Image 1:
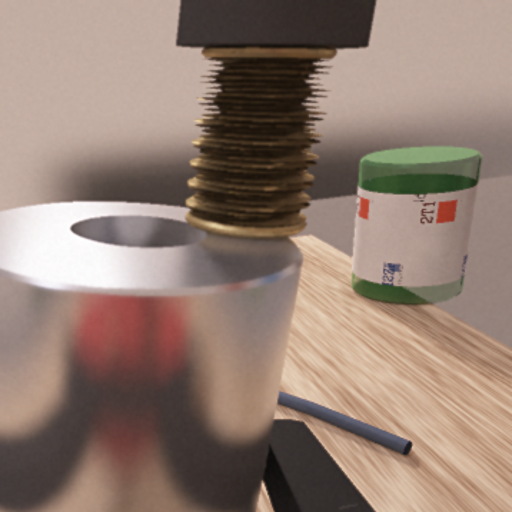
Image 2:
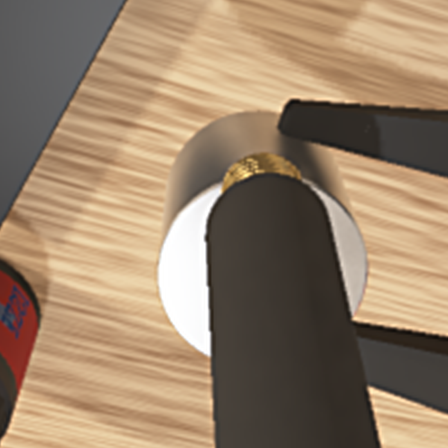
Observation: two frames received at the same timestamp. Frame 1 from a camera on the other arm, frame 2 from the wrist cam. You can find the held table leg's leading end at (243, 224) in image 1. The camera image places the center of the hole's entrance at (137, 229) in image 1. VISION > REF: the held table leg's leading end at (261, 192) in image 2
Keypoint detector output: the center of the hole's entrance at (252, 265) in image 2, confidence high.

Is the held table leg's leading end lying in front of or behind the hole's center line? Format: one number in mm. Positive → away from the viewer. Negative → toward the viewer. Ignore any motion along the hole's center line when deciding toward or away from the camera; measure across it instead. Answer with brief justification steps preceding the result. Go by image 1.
Image 1: tip at (243, 224), hole at (137, 229)
Image 2: tip at (261, 192), hole at (252, 265)
Let g be the gap along the axis, d the offset away from image 1's camera, and s the offset to the right in image 1
s ≈ 13.4 mm
In image 1 it looks 1.3 mm out along the axis: 0.97 g + 0.23 d - 0.02 s = 1.3
In image 2 it looks 3.1 mm across the axis (right is positive): -0.8 d + 0.6 s = 3.1
Solving: g = 0.2 mm, d = 6.2 mm
Final answer: 6.2
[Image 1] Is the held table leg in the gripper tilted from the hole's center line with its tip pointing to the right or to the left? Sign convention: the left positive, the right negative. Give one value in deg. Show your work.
Tip at (243, 224)
20 mm back along its center line: (266, 59)
If it were straight, that would be at (266, 59)
The difference has a component of 0.2 px to the left
At about 8.71 px/mm, that's 0.2 / 8.71 = 0.0 mm
Its tail end leans asin(0.0 / 20) = 0° that way
Final answer: 0
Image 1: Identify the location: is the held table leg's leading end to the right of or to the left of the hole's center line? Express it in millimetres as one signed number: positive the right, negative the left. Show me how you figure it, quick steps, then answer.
Tip at (243, 224), hole at (137, 229)
Gap along the axis ≈ 0.2 mm
Pushed straight in, it lands at (243, 226)
Its miss has a component of 105.0 px to the right
Scale that way ≈ 7.82 px/mm
Offset = 105.0 / 7.82 = 13.4 mm
Final answer: 13.4
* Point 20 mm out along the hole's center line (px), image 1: (149, 57)
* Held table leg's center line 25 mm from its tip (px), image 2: (268, 243)
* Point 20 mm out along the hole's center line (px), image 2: (257, 309)
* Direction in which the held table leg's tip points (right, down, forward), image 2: [0.01, -0.56, 0.83]
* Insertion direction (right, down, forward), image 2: [0.00, -0.56, 0.83]
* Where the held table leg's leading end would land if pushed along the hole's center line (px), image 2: (261, 192)
